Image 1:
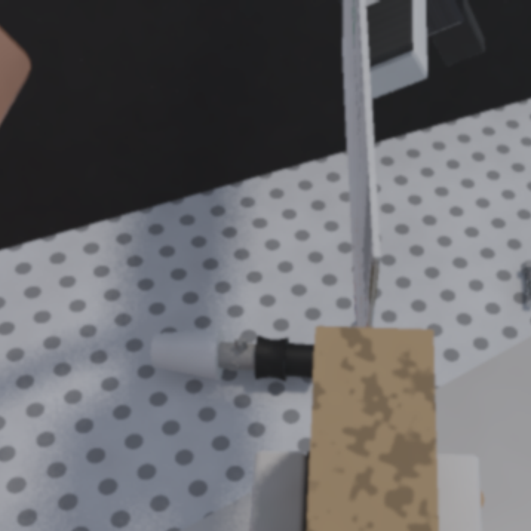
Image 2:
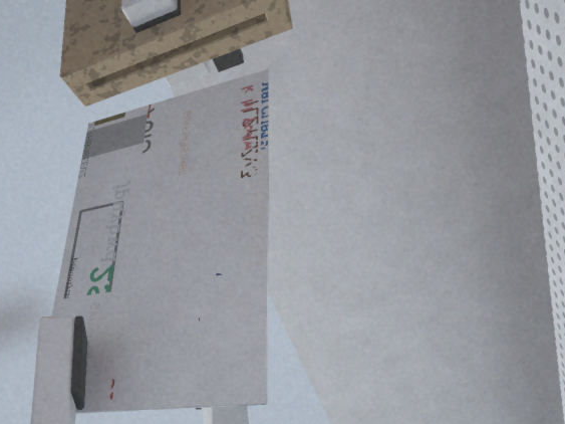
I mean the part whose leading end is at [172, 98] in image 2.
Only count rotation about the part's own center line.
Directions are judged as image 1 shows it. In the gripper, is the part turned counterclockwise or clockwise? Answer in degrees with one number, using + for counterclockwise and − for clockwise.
-30

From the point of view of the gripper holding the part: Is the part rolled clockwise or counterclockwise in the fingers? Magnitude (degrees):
Counterclockwise, 30 degrees

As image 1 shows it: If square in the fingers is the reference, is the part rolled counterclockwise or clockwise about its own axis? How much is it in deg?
Clockwise, 30 degrees

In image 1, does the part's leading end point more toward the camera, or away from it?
Toward

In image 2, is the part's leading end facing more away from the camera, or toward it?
Away
